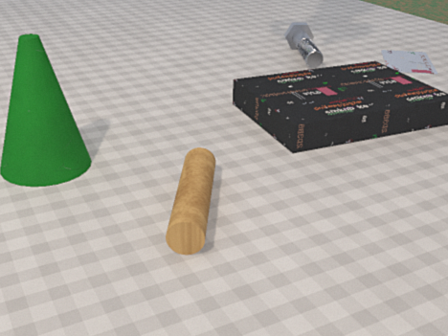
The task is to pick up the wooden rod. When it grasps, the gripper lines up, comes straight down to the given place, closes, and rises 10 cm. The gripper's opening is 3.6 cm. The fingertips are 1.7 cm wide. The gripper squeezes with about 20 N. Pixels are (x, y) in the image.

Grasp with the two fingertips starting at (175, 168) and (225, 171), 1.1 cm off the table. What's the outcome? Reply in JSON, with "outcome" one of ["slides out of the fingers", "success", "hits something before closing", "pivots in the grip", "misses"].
{"outcome": "success"}
